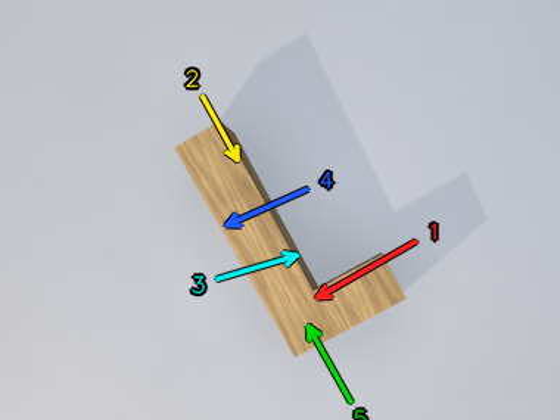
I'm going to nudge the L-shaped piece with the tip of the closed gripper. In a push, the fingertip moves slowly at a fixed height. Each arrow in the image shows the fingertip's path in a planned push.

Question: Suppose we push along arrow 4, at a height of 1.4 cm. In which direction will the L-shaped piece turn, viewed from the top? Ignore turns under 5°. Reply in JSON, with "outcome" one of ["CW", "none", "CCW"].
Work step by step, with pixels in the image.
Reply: The push goes from [307, 189] to [227, 224].
In the image, it goes mostly left.
The center of mass is at [289, 257].
The push's line passes above the center of mass.
Pushing left, above the center of mass, turns it counterclockwise.
Answer: {"outcome": "CCW"}
